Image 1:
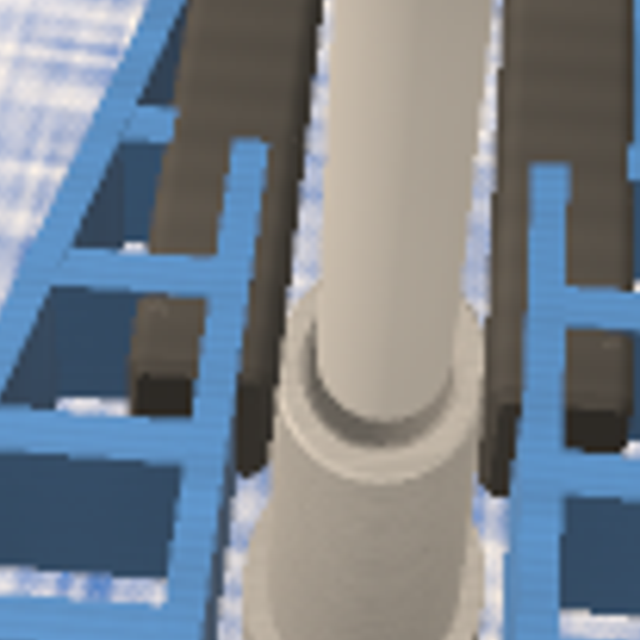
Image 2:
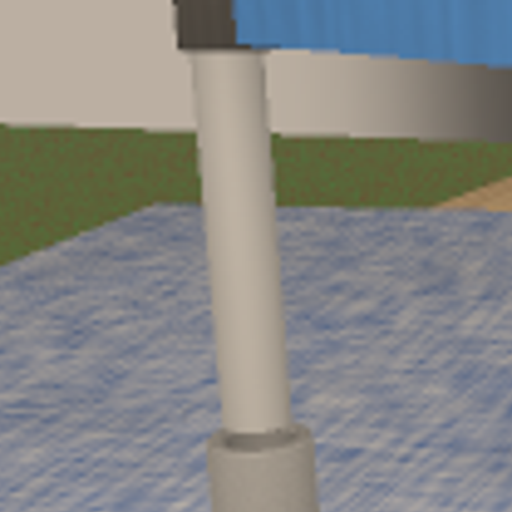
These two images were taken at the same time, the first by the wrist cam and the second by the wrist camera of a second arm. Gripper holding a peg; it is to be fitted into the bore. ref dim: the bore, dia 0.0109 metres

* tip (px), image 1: [385, 346]
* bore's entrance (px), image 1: [382, 362]
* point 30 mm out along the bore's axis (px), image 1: [401, 138]
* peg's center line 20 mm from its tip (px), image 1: [397, 200]
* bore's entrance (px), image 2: [259, 436]
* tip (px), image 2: [257, 422]
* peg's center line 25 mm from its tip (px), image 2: [243, 258]
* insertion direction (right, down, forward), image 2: [0.05, 0.96, 0.26]
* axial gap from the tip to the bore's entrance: 2.1 mm
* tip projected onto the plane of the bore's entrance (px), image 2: [258, 435]
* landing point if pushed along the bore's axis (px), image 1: [383, 361]
